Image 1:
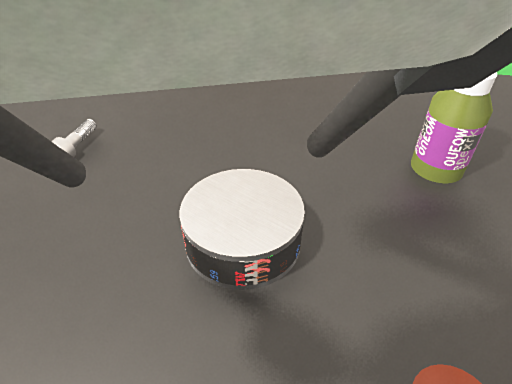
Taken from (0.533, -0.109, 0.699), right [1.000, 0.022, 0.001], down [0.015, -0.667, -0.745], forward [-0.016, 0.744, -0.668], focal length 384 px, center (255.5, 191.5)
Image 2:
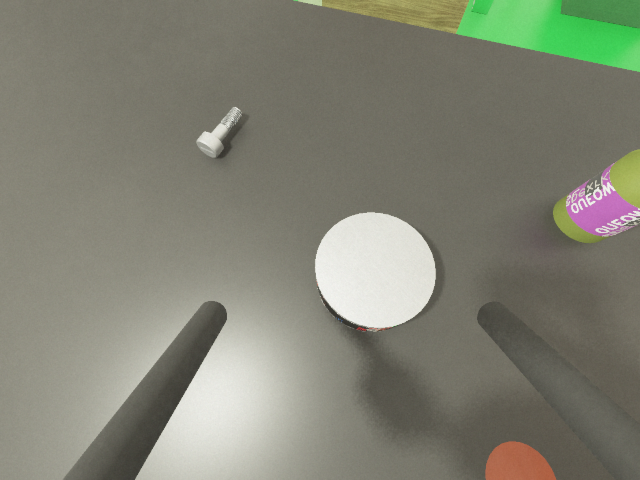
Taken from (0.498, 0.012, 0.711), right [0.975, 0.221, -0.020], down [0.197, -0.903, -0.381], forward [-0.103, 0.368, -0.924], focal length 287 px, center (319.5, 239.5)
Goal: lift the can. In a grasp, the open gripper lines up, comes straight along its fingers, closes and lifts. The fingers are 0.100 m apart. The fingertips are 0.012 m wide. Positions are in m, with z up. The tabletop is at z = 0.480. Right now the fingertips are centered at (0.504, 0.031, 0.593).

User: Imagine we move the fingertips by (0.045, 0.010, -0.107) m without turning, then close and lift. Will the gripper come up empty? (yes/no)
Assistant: yes

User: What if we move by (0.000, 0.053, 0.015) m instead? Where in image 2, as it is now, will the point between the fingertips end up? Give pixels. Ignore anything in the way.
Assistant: (376, 182)

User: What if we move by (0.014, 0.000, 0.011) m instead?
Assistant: (391, 317)
